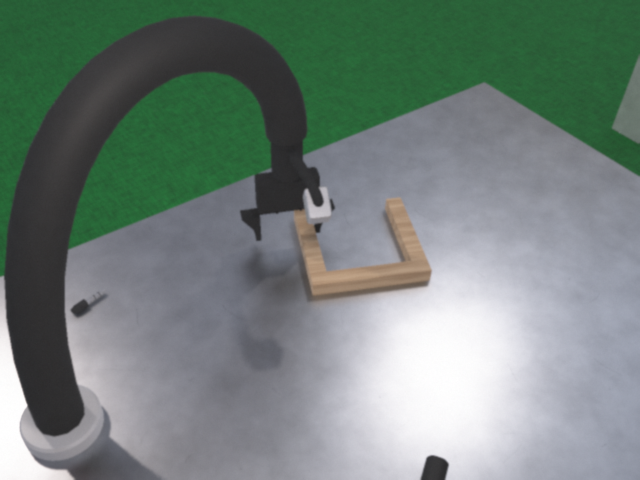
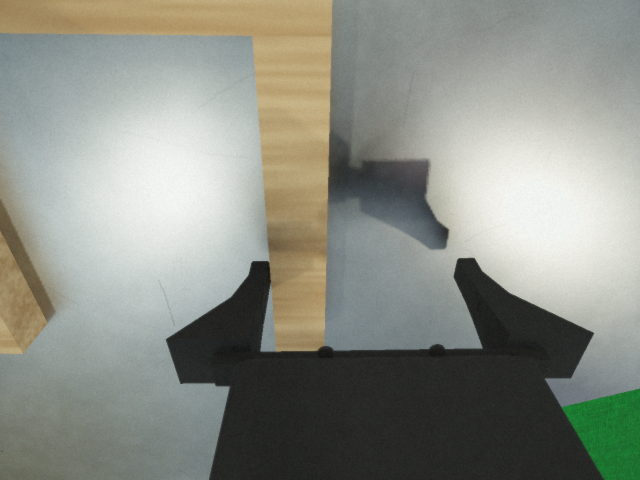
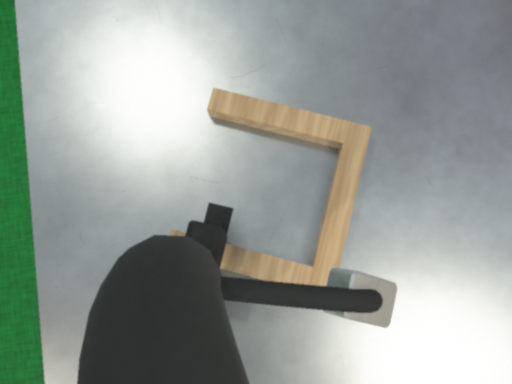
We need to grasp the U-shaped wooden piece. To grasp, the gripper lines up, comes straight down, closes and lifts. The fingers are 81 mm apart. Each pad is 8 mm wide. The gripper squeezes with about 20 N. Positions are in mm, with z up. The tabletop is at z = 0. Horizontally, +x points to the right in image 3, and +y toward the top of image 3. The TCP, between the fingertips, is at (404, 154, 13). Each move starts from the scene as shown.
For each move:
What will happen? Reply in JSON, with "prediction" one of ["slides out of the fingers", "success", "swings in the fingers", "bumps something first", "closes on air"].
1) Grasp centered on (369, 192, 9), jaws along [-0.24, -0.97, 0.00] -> {"prediction": "success"}
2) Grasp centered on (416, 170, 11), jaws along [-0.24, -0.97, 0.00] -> {"prediction": "success"}
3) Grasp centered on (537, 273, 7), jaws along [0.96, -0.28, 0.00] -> {"prediction": "success"}
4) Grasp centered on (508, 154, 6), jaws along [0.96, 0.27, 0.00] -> {"prediction": "slides out of the fingers"}
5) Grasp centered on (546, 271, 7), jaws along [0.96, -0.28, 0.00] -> {"prediction": "success"}
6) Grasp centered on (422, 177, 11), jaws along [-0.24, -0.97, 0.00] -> {"prediction": "success"}
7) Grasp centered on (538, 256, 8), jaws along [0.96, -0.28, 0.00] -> {"prediction": "success"}
